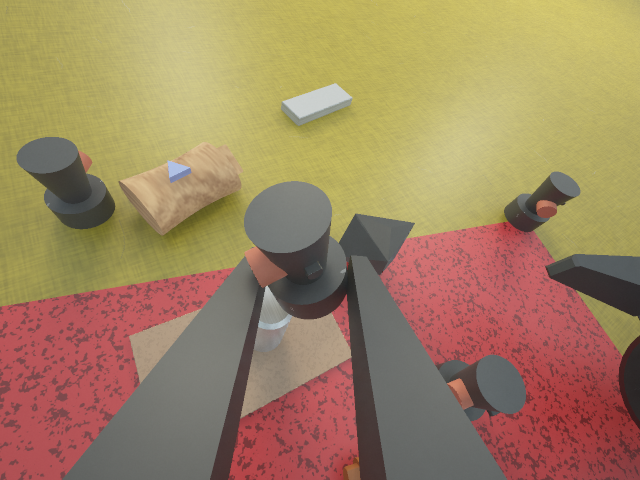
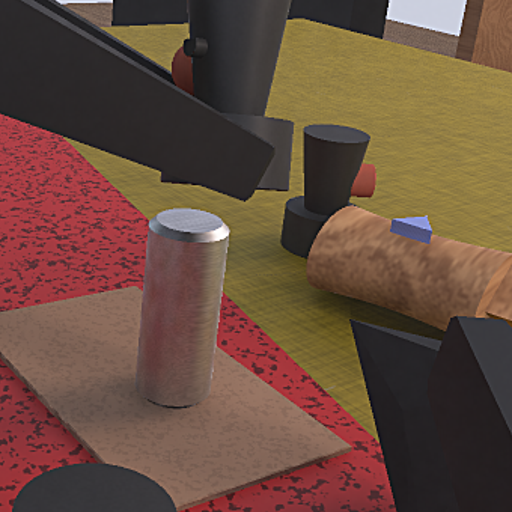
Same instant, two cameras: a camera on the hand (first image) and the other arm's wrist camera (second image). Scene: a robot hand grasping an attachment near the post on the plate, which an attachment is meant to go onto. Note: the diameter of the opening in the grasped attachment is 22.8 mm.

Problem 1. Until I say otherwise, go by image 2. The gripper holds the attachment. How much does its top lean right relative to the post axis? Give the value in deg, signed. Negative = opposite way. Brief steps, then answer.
Leading end at (224, 186)
30 mm back along its center line: (233, 64)
If it were straight, that would be at (238, 66)
The difference has a component of 4.1 px left
At about 4.17 px/mm, that's 4.1 / 4.17 = 1.0 mm
Its top leans asin(1.0 / 30) = 2° that way, so its leading end points right
=> -2
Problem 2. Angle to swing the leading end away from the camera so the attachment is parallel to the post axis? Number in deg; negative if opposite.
+19
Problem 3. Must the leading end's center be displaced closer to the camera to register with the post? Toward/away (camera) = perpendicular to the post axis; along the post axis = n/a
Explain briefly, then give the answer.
Image 2: leading end at (224, 186), post at (189, 220)
Image 1: leading end at (310, 283), post at (271, 304)
Let g be the gap along the axis, d the offset away from image 2's camera, and s the offset to the right in image 2
s ≈ 7.8 mm
In image 2 it looks 9.0 mm out along the axis: 0.94 g + 0.35 d - 0.01 s = 9.0
In image 1 it looks 14.4 mm across the axis (right is positive): -1.0 d + 0.04 s = 14.4
Solving: g = 14.9 mm, d = -14.1 mm
=> No
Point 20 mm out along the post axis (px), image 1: (275, 287)
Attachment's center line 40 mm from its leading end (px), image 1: (293, 230)
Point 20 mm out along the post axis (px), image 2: (197, 148)
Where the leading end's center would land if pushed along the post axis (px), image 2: (217, 242)
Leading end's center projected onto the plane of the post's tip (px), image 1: (304, 295)
